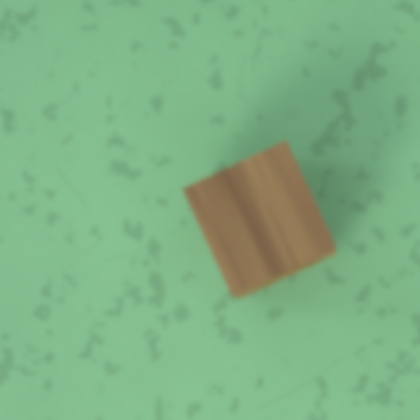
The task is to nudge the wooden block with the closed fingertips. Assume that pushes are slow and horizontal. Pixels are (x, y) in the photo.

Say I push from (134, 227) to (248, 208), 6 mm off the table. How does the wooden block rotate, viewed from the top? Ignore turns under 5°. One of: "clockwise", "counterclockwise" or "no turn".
clockwise
